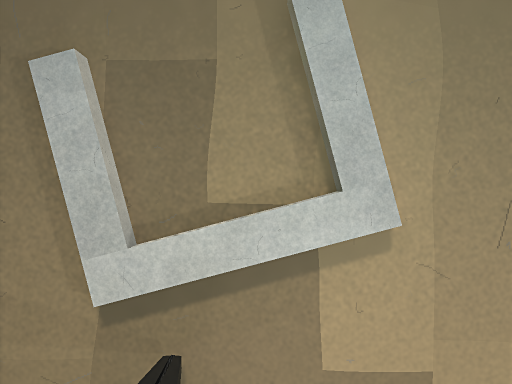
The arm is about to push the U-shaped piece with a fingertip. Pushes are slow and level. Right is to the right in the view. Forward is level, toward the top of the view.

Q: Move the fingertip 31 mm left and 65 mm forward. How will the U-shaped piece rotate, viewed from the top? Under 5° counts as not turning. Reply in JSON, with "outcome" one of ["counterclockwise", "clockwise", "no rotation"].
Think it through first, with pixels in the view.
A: The push goes from (173, 360) to (98, 203).
In the view, it goes mostly up.
The center of mass is at (223, 174).
The push's line passes left of the center of mass.
Pushing up, left of the center of mass, turns it clockwise.
Answer: {"outcome": "clockwise"}
